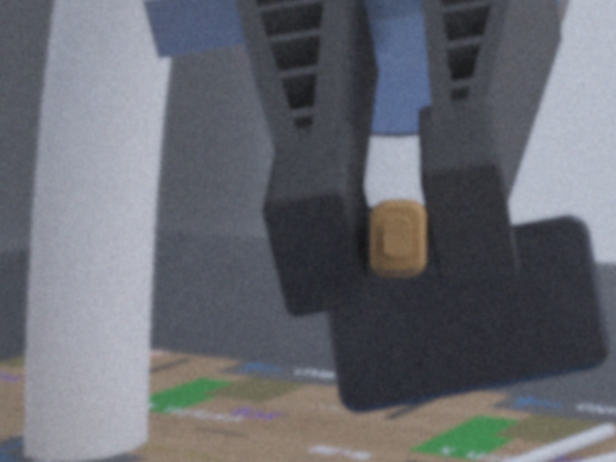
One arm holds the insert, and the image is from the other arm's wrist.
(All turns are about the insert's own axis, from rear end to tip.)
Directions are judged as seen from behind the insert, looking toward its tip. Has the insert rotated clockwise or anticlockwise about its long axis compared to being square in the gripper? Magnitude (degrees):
anticlockwise, 9 degrees
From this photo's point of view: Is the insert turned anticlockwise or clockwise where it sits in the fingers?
clockwise
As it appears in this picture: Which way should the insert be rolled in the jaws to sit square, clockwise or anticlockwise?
anticlockwise
